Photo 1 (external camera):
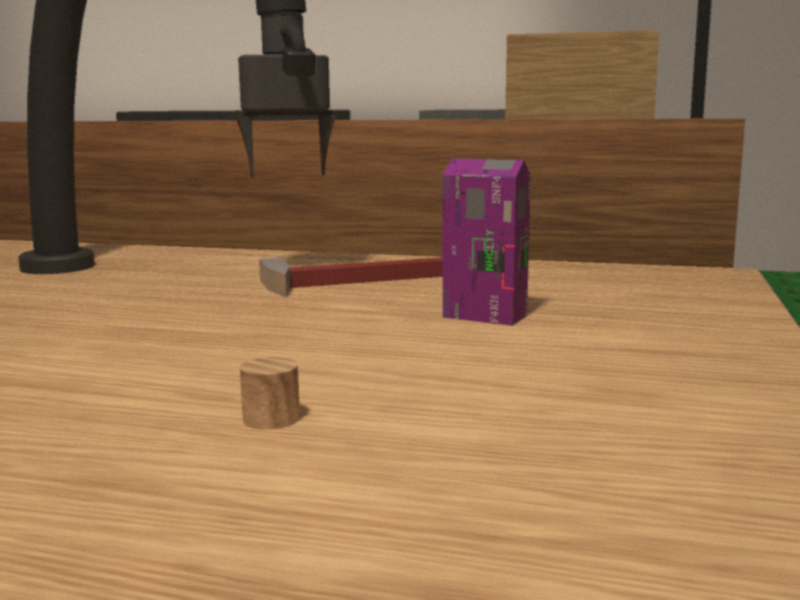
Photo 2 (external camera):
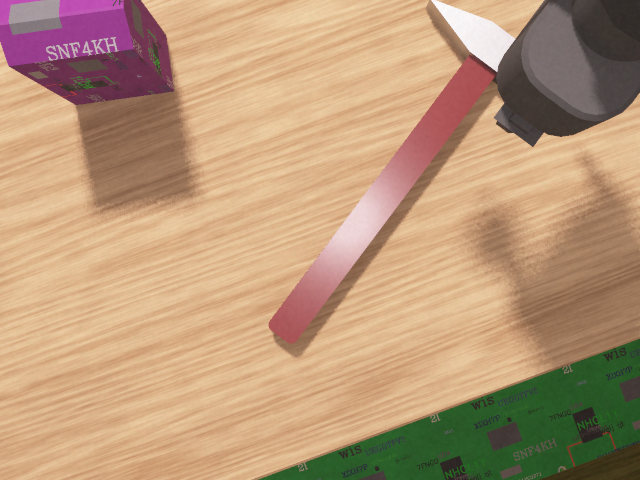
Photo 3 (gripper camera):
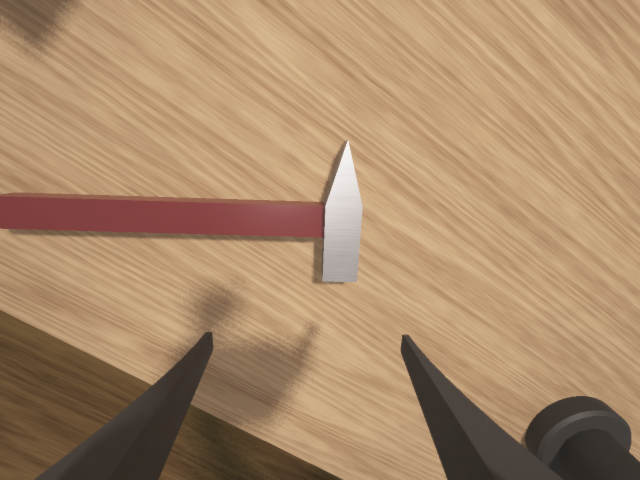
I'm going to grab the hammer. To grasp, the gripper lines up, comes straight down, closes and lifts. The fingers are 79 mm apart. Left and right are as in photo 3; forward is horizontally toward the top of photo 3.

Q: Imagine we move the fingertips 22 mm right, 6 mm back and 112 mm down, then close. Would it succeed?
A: Yes
